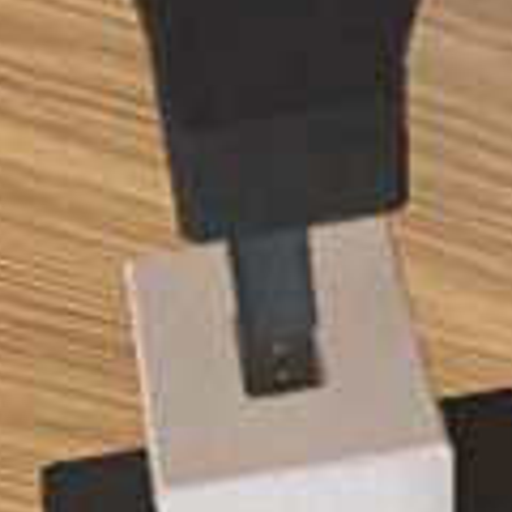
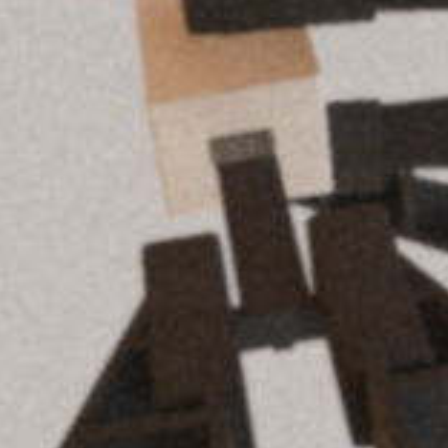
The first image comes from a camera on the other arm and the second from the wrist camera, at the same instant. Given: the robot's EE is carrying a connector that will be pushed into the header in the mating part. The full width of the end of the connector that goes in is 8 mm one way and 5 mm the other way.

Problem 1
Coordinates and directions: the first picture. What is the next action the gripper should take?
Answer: It's lined up and straight, so guide it straight in.
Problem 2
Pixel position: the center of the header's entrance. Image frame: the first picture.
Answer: [278, 346]
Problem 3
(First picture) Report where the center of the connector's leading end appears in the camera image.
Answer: [272, 294]
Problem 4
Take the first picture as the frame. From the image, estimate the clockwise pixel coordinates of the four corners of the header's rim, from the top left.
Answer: [229, 308], [309, 295], [329, 386], [245, 400]
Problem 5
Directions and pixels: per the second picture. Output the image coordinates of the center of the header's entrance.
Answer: [242, 150]
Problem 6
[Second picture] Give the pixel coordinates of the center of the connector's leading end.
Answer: [248, 173]
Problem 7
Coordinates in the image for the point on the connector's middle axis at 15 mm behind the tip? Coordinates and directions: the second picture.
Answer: [264, 249]
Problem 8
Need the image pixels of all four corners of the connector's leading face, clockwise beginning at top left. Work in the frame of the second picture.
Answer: [214, 162], [277, 152], [281, 183], [219, 193]
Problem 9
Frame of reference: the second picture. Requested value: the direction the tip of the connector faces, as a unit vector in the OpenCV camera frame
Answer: [-0.11, -0.66, 0.74]
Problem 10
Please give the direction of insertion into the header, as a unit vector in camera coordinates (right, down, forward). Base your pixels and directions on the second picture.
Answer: [-0.11, -0.66, 0.75]
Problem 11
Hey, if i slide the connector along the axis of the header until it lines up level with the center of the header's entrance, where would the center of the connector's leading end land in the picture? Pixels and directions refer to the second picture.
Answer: [243, 149]
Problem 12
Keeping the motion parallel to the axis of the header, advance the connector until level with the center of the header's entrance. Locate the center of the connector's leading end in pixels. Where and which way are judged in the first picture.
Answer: [279, 347]
